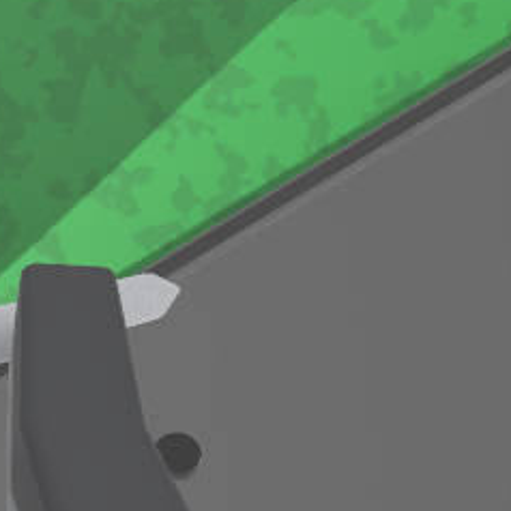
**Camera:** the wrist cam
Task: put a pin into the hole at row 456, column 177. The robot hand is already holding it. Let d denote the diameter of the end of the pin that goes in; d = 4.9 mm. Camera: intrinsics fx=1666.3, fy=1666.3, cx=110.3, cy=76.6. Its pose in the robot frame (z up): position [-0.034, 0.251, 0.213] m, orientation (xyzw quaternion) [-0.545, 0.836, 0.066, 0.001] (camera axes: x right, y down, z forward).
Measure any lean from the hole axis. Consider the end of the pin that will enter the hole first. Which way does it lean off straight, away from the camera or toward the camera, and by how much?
Away from the camera, 4°

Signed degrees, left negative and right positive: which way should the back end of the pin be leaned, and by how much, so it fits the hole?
+22°

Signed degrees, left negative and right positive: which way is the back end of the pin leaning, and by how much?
-22°

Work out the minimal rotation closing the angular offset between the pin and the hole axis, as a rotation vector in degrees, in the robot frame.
[17, -15, 0]

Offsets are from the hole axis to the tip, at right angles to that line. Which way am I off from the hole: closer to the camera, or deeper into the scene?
Closer to the camera.

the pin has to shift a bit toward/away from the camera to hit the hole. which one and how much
away, 23.8 mm

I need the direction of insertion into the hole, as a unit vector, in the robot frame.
[0.00, 0.00, -1.00]

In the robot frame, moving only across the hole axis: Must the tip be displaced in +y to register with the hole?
yes
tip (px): [177, 289]
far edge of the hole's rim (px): [174, 480]
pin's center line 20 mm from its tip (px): [95, 310]
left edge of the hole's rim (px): [152, 453]
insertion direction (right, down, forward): [0.07, -0.11, 0.99]
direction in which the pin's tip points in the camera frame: [0.44, 0.01, 0.90]
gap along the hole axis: 15.1 mm
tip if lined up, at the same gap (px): [172, 502]
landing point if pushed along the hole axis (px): [181, 259]
